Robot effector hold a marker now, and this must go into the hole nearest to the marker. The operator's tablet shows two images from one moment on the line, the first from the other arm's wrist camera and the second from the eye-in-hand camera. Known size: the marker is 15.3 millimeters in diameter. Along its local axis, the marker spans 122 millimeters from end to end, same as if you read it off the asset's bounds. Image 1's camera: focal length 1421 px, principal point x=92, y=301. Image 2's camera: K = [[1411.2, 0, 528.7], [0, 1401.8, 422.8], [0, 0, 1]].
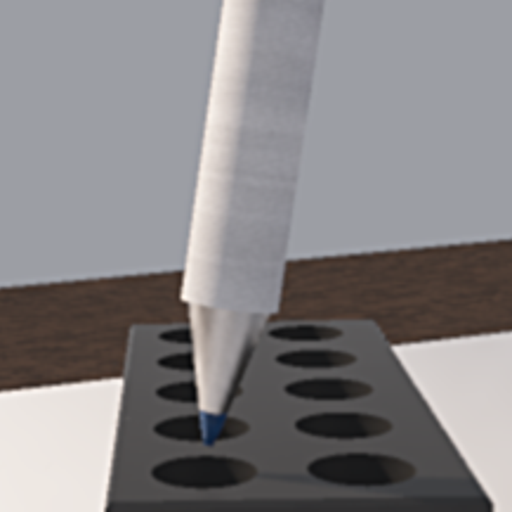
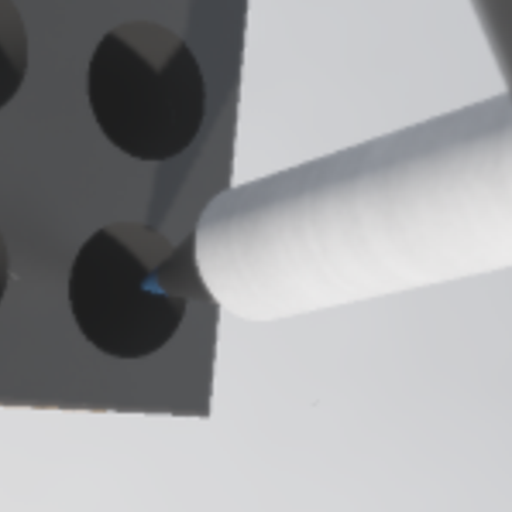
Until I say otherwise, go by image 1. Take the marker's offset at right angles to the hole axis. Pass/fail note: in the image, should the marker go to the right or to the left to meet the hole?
To the left
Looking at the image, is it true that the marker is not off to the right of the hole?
No
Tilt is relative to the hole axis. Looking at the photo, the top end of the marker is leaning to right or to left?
right
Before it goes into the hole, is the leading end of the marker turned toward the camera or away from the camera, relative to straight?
toward
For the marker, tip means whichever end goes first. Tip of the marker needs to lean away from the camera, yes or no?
Yes
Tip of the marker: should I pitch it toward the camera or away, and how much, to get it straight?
Away, 4.8°
